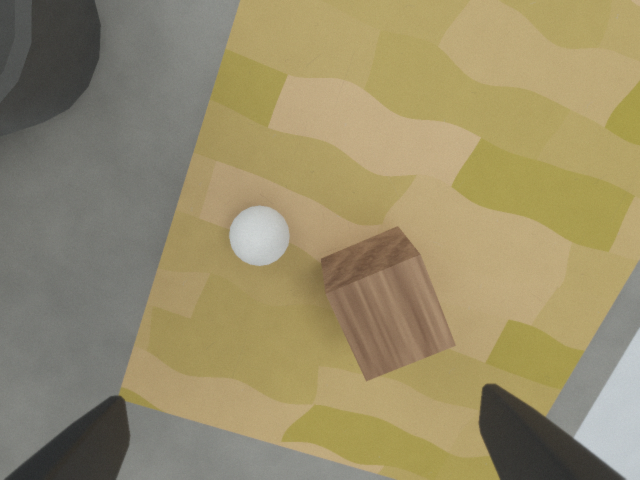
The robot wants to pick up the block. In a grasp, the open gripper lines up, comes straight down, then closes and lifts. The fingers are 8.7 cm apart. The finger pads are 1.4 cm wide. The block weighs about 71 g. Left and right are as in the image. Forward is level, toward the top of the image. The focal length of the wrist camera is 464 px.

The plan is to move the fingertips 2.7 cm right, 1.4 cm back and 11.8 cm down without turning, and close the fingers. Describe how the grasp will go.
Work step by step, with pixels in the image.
Open fingertips: (270, 286) and (443, 282)
Their height above the table: 3.1 cm
Way in: clear.
The fingers overlap it by 2.0 cm from their tips.
Width at the pads: 5.4 cm
Once gripped, the pads press on it about 10° from head-on.
Weight: about 71 g
Center of mass: (383, 298), 1.2 cm horizontally from the middle of where it's gripped
The pads can hold that.
Answer: It's held firmly, and lifts cleanly.
